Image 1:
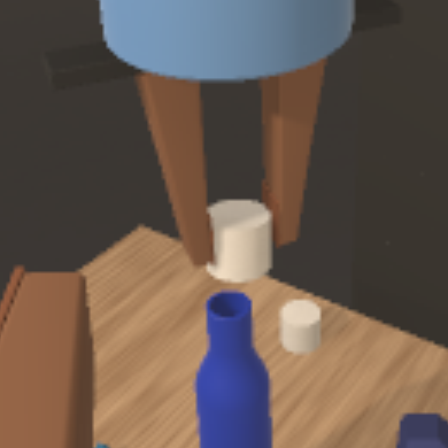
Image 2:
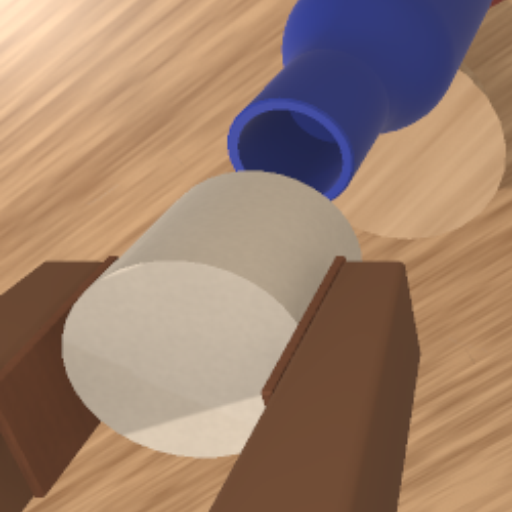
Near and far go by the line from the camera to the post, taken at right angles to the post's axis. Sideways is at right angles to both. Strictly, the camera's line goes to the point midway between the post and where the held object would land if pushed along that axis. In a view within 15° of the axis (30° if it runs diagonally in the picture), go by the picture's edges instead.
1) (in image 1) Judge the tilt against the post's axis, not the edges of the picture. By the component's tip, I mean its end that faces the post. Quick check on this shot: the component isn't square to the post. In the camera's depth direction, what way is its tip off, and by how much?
Toward the camera, 6°

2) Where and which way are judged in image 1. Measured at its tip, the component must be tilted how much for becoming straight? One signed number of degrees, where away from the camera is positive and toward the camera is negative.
+6°

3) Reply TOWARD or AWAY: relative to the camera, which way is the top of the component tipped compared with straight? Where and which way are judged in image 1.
AWAY

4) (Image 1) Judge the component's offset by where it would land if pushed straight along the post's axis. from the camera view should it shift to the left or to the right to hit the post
to the left

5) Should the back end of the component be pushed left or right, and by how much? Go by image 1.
Left, 2°

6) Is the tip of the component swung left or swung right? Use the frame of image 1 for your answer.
It's swung left.

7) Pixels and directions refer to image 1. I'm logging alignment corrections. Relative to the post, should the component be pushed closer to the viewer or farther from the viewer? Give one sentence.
It should be pushed farther from the viewer.

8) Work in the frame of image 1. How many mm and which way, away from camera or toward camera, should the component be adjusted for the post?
2.3 mm away from the camera.

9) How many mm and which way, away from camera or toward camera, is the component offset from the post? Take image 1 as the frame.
2.3 mm toward the camera.
